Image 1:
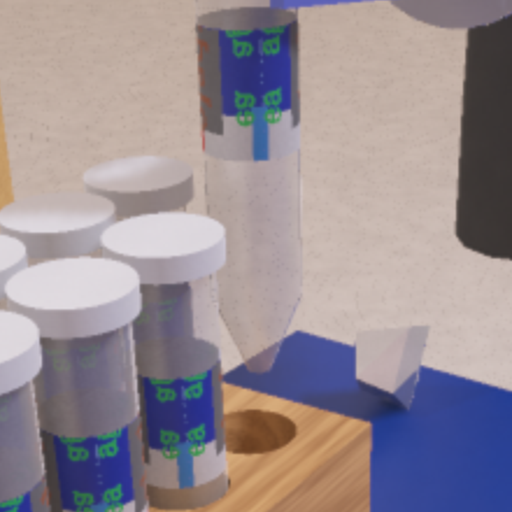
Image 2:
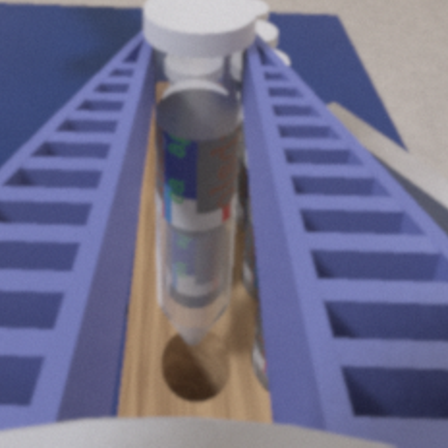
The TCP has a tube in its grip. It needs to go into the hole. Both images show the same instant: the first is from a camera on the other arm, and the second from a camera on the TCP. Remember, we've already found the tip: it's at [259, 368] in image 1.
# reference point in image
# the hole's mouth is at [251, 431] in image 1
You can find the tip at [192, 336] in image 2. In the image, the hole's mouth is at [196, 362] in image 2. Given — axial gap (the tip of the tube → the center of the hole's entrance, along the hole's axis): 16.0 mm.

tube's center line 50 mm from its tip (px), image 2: [195, 204]
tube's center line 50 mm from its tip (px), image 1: [251, 157]
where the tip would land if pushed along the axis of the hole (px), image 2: [192, 371]
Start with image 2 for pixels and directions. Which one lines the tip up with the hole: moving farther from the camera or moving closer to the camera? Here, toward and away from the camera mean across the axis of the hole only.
farther
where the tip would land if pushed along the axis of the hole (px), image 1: [261, 428]
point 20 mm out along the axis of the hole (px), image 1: [248, 355]
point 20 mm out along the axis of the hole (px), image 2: [197, 318]
